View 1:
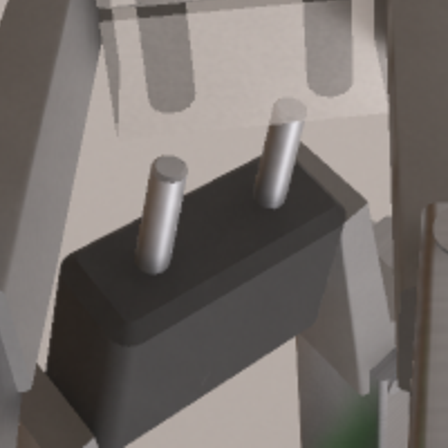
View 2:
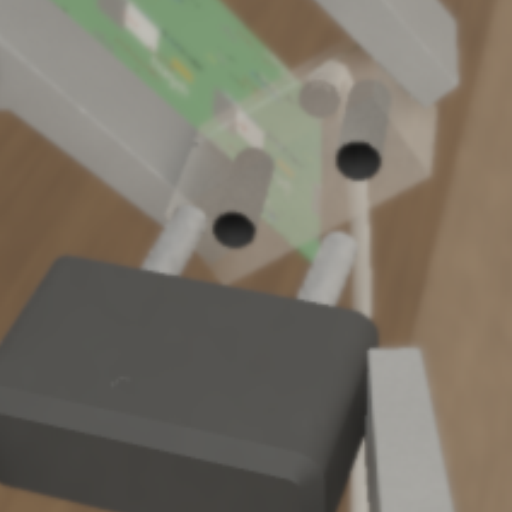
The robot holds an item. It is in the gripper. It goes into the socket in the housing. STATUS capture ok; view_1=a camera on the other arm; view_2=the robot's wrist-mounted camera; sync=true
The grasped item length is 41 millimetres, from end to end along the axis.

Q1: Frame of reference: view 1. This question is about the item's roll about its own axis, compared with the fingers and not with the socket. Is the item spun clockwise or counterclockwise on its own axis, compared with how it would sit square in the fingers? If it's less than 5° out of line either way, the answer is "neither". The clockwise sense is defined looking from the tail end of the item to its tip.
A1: neither
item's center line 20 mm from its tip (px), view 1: [208, 247]
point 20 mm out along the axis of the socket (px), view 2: [271, 287]
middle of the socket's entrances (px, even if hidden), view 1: [251, 88]
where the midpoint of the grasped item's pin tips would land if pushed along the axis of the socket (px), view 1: [229, 95]

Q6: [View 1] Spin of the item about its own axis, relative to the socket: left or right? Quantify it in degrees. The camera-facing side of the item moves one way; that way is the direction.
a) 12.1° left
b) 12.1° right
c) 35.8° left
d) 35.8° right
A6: d
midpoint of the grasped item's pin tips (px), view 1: [232, 135]

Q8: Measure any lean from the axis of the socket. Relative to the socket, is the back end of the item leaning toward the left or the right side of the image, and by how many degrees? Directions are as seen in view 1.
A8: Toward the left side, 12.8 degrees
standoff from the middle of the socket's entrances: 7 mm
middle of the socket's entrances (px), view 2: [294, 196]
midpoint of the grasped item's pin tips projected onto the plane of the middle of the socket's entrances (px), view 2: [273, 201]

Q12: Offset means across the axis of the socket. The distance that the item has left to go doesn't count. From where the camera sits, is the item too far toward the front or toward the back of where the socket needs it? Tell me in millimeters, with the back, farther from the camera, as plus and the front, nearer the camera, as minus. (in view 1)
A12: -1 mm

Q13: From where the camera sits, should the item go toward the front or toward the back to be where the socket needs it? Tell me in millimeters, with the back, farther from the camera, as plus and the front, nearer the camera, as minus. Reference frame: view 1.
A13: +1 mm
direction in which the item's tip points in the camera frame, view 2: [0.32, -0.64, 0.70]
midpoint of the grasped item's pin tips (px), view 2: [265, 229]
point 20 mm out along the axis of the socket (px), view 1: [260, 205]

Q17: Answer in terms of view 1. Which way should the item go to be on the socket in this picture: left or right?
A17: right

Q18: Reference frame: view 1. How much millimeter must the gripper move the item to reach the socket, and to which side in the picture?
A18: 3 mm to the right
